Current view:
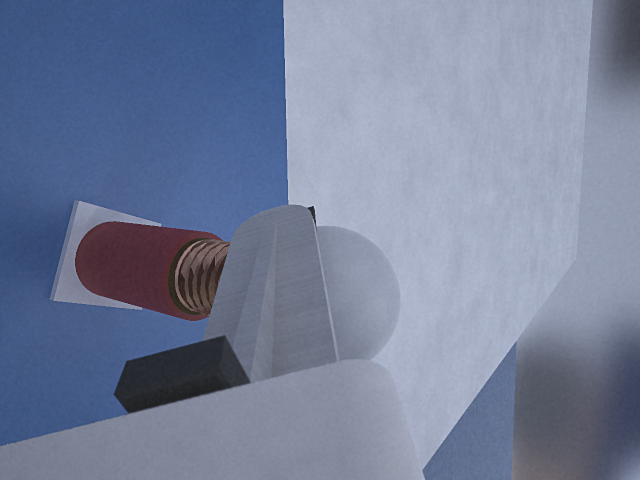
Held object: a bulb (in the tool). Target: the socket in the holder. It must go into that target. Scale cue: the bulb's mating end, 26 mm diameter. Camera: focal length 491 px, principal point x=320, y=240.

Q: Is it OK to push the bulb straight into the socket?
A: Yes. It's lined up and straight, so guide it straight in.
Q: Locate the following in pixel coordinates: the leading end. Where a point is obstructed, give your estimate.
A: x=201, y=275
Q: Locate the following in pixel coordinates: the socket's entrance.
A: x=200, y=276
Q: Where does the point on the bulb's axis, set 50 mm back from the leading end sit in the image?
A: x=317, y=297
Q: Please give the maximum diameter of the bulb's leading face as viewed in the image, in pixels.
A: 68 px
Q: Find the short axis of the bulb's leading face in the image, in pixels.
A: 52 px
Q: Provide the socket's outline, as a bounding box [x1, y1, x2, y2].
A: [168, 237, 229, 314]
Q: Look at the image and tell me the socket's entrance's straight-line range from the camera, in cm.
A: 17.6 cm
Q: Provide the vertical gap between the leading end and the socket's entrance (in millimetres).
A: 0.2 mm
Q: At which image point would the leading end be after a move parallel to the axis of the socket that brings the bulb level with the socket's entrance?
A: x=201, y=275
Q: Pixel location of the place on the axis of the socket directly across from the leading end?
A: x=200, y=276
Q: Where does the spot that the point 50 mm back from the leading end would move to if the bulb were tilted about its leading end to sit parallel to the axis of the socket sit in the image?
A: x=317, y=297
